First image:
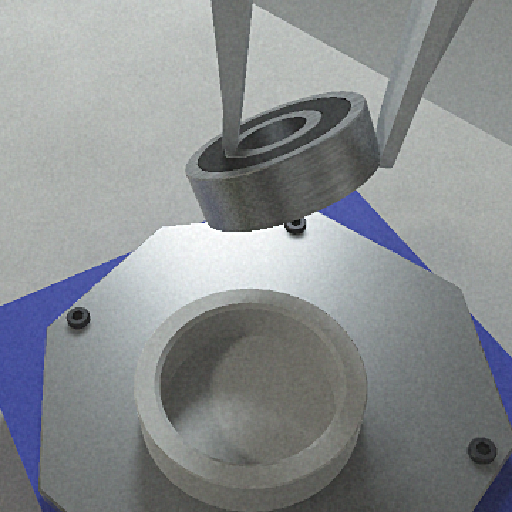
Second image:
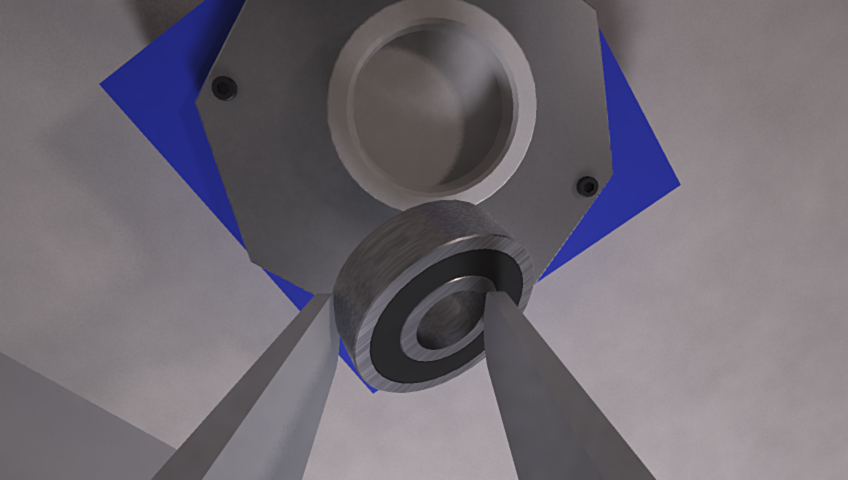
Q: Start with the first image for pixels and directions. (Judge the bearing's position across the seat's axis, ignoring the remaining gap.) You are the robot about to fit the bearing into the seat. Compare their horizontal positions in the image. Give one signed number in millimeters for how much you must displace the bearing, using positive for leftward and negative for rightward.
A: +7 mm

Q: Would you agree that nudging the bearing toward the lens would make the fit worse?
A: No

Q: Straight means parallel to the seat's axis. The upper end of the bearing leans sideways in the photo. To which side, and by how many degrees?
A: Left, 22°

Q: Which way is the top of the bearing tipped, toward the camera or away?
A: away

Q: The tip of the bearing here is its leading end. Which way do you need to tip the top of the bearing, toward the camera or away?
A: toward
